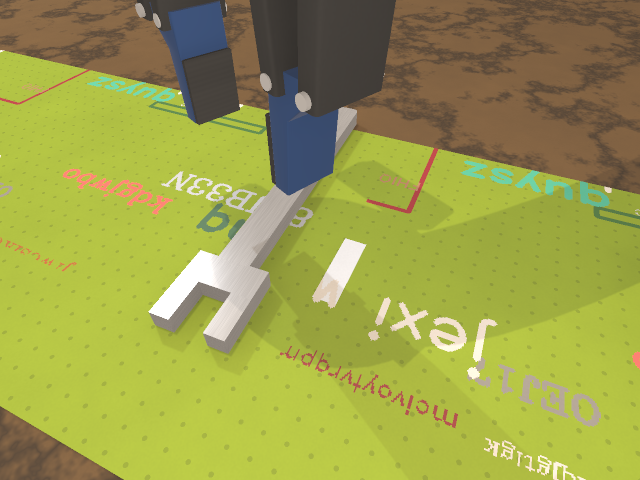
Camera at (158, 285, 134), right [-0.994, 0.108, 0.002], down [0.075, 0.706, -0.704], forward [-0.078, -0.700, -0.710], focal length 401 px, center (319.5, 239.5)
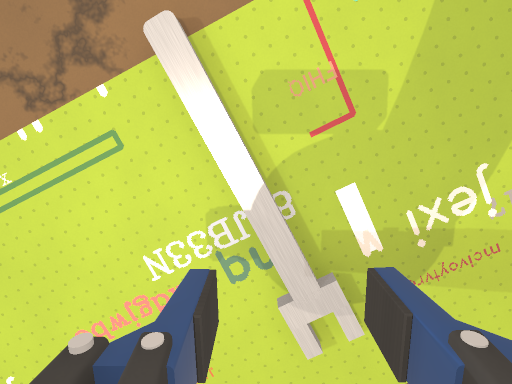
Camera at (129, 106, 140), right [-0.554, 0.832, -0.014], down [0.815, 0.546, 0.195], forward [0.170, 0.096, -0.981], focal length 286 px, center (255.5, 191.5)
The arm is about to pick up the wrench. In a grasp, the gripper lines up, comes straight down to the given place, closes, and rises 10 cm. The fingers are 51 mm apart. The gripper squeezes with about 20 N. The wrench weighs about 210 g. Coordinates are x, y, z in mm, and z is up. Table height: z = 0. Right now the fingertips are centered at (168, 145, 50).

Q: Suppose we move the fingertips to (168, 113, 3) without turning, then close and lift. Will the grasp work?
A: No

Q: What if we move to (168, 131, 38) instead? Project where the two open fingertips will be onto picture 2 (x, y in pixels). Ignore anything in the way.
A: (190, 259) and (323, 258)

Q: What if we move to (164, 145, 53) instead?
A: (221, 293) and (375, 292)

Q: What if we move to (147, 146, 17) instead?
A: (255, 221) and (369, 220)

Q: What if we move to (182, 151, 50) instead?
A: (210, 332) and (353, 332)

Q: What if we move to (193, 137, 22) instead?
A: (183, 294) and (296, 293)

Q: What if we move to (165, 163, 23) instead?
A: (263, 278) and (379, 277)

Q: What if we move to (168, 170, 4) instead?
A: (271, 271) and (371, 270)
